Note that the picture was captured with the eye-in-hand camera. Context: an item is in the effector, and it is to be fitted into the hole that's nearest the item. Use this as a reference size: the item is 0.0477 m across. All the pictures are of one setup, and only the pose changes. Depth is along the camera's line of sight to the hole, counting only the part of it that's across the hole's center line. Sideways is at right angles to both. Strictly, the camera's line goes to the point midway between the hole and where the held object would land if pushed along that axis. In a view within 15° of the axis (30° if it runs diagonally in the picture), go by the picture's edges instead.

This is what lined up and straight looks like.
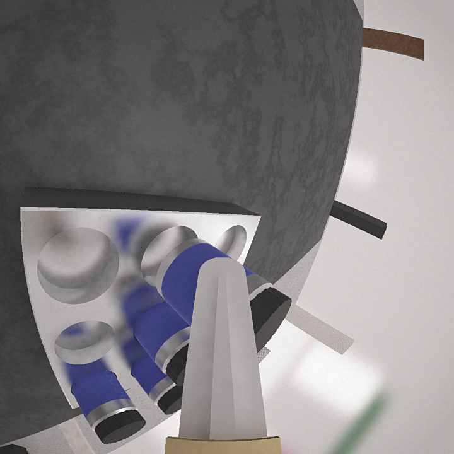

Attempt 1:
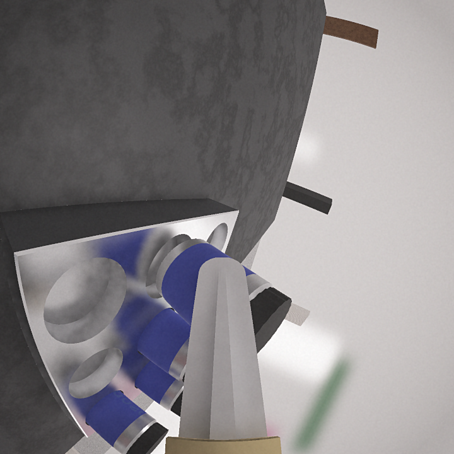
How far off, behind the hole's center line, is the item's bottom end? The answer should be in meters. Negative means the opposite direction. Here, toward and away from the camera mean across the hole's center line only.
0.0002
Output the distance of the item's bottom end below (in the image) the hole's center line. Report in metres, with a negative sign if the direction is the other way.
-0.0037
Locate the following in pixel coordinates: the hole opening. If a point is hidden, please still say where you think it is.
(171, 267)
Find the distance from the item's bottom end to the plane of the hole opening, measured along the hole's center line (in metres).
0.0089 m

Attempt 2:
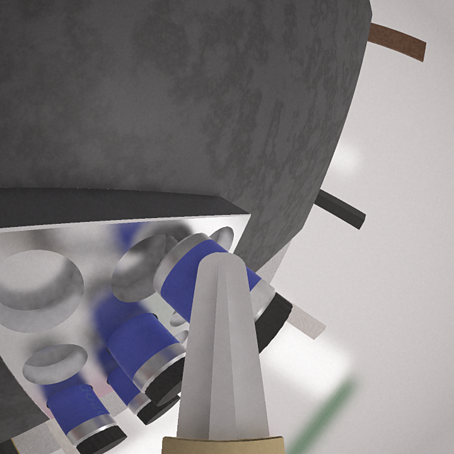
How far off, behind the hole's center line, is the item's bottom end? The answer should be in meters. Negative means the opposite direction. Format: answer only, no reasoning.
0.0101
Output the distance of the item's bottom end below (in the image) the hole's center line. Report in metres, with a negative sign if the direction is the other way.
-0.0178
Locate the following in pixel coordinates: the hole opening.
(148, 271)
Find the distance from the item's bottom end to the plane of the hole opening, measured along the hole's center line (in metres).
0.0052 m
